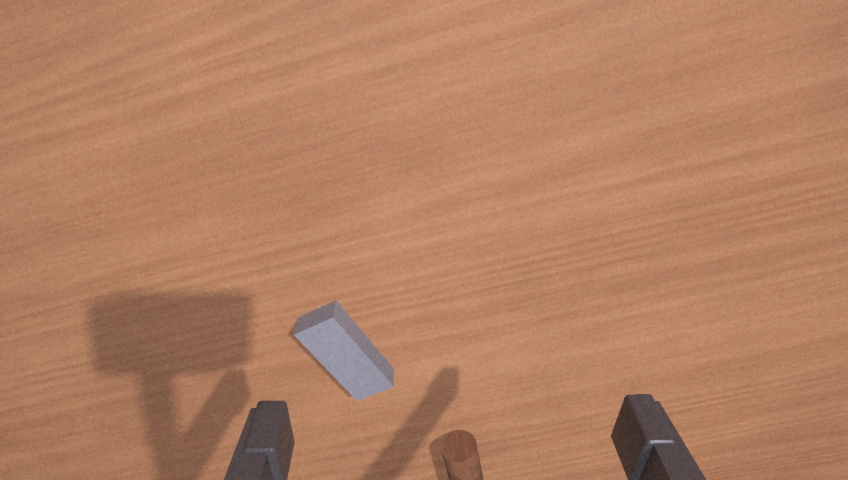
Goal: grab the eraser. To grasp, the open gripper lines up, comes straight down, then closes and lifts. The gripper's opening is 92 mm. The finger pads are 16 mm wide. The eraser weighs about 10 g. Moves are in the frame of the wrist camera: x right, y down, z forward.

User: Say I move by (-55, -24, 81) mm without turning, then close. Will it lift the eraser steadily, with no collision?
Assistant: No

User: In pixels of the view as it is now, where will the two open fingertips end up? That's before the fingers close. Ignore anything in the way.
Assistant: (213, 301) and (422, 299)

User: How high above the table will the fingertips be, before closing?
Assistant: 4 mm

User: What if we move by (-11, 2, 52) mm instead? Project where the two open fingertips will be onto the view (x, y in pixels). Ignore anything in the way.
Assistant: (297, 376) and (536, 373)

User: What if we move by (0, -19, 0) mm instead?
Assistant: (291, 355) and (616, 350)

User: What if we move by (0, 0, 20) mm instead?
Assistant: (307, 399) and (593, 394)

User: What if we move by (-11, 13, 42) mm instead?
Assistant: (291, 414) and (543, 410)

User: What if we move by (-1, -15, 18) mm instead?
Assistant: (303, 353) and (592, 349)

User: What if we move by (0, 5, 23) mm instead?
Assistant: (308, 411) and (589, 406)
